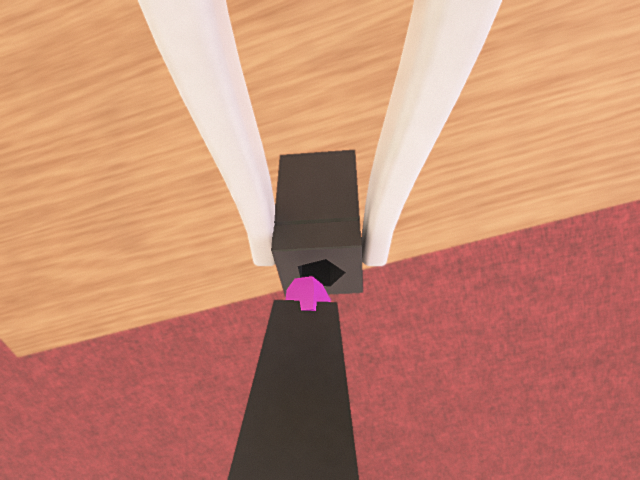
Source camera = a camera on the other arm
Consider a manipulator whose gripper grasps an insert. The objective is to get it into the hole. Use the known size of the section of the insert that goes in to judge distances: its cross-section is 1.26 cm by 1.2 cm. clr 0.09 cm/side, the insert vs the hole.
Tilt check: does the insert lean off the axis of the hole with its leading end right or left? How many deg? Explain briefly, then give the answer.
Leading end at [307, 284]
30 mm back along its center line: [300, 389]
If it were straight, that would be at [304, 388]
The difference has a component of 3.8 px left
At about 4.14 px/mm, that's 3.8 / 4.14 = 0.9 mm
Its rear end leans asin(0.9 / 30) = 2° that way, so its leading end points right
=> 2 degrees right

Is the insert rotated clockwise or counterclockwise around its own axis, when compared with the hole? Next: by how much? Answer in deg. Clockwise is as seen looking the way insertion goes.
7 degrees clockwise

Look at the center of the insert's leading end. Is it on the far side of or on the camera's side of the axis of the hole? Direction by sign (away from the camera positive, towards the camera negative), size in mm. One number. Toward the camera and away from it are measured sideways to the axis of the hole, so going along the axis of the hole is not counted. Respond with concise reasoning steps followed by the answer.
Leading end at [307, 284], hole at [320, 273]
Gap along the axis ≈ 6.7 mm
Pushed straight in, it lands at [307, 264]
Its miss has a component of 8.8 px towards the camera
Scale that way ≈ 1.95 px/mm
Offset = 8.8 / 1.95 = 4.5 mm
=> -4.5
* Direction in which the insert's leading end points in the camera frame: [0.04, -0.79, 0.61]
